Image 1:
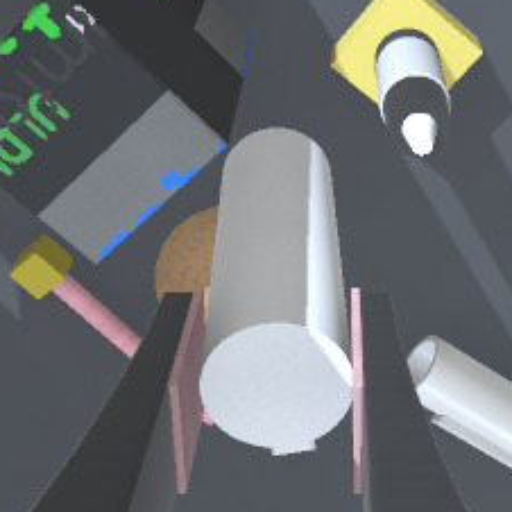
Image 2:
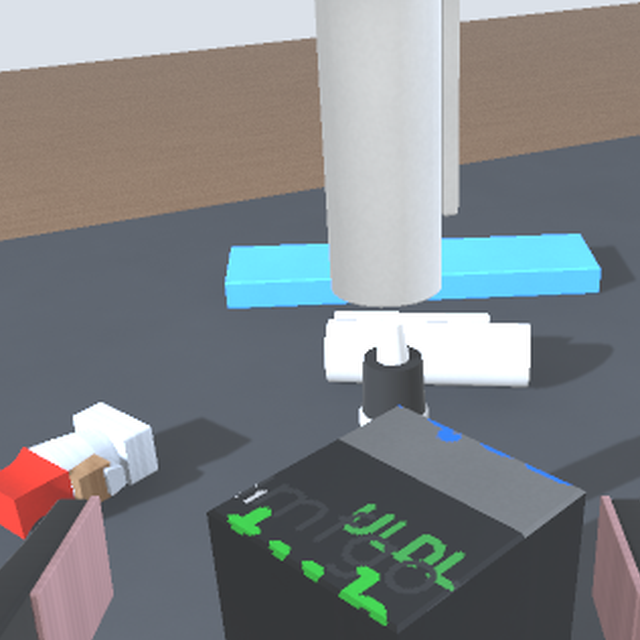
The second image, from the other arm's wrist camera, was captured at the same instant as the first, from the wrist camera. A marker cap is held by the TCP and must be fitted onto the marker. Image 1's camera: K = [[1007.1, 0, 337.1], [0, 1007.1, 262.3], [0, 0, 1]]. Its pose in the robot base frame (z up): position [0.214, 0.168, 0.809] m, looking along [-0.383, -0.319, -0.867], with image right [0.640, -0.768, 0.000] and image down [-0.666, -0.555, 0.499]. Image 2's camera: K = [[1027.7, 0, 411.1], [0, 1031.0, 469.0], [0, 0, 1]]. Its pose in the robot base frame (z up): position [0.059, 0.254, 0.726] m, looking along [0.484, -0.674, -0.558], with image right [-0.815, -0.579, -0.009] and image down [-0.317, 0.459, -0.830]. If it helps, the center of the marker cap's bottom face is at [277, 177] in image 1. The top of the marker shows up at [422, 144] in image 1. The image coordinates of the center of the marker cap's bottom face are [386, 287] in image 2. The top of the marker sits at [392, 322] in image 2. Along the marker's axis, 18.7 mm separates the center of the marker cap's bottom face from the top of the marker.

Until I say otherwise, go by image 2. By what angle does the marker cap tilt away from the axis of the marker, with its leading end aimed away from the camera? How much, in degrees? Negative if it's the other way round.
-3
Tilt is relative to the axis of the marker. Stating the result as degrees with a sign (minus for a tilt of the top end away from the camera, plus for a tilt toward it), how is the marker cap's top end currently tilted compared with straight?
-3°
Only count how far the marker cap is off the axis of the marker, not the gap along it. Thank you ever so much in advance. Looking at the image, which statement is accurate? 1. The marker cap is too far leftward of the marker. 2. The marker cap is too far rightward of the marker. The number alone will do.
1
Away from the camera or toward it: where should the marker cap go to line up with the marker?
Away from it
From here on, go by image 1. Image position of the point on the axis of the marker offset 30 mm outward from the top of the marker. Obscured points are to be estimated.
[436, 220]
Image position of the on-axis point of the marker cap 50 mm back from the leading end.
[277, 349]
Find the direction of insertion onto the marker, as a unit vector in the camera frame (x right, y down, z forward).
[0.00, -0.50, 0.87]
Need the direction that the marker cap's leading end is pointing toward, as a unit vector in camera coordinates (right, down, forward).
[-0.05, -0.50, 0.87]
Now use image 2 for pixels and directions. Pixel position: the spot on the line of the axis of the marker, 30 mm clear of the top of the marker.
[388, 168]
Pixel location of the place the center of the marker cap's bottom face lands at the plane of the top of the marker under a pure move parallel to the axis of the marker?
[388, 387]
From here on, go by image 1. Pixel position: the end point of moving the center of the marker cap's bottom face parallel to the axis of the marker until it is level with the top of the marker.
[282, 134]
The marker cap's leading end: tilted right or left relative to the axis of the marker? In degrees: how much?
Left, 3°
